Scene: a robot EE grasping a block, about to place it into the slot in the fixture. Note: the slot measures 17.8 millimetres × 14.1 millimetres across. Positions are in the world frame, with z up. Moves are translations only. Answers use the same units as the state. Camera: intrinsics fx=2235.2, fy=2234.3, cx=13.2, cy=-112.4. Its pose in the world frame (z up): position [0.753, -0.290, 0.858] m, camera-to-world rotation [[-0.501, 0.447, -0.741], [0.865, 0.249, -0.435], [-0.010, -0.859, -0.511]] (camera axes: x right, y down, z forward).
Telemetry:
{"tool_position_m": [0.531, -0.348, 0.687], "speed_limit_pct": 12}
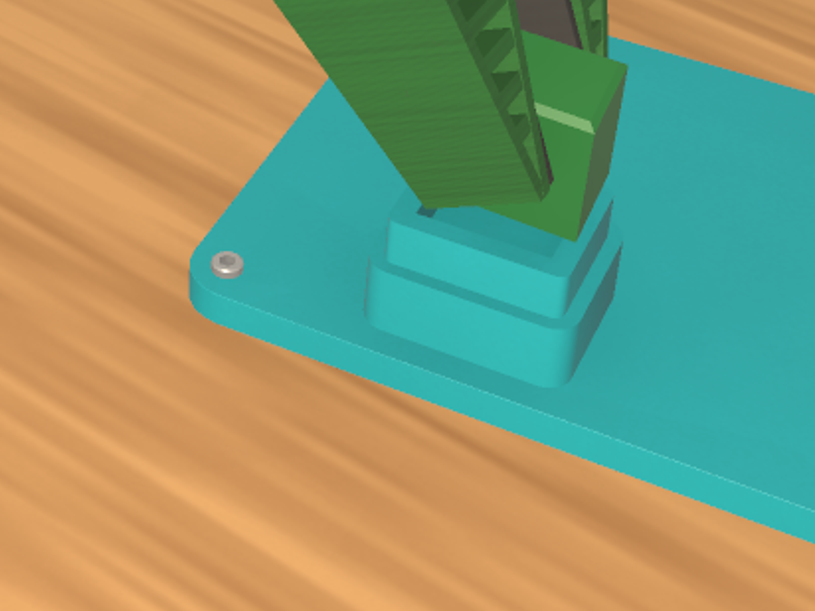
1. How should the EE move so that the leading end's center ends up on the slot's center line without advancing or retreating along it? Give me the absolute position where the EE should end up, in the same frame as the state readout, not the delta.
[0.531, -0.351, 0.687]
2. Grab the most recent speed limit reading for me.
12%
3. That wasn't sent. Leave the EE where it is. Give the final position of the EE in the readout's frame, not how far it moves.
[0.531, -0.348, 0.687]
